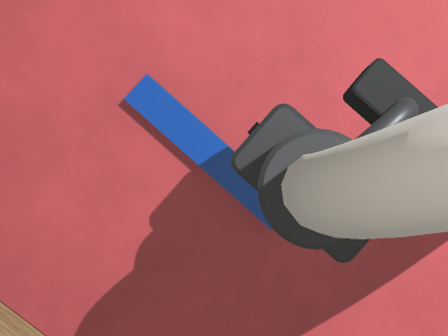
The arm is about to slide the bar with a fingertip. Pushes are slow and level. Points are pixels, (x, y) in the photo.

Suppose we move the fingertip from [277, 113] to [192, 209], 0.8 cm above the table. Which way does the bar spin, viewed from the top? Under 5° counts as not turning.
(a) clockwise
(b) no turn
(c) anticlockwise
a
